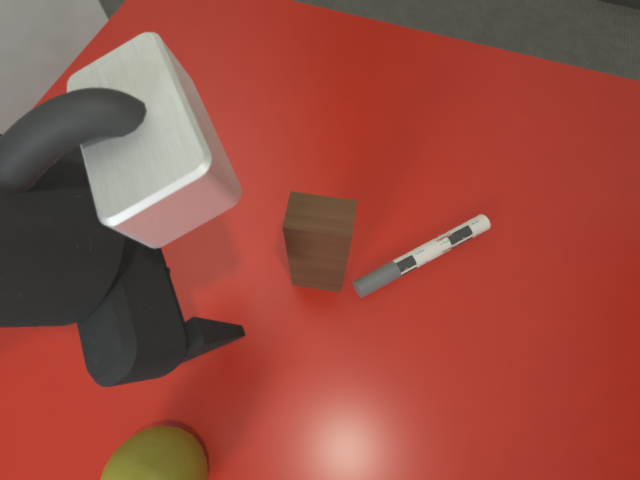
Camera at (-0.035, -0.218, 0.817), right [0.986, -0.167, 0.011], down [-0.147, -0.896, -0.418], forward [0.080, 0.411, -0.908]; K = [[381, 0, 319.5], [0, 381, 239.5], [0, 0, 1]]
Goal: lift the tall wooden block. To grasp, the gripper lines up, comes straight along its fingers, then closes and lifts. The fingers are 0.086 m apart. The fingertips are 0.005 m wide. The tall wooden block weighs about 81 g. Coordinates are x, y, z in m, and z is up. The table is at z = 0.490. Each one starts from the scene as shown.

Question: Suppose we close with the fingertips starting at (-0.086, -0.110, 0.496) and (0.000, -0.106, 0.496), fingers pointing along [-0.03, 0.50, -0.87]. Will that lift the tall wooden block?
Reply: No

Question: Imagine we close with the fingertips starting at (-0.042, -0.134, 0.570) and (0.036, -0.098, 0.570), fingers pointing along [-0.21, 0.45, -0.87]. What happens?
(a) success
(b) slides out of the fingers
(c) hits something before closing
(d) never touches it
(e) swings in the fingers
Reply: b
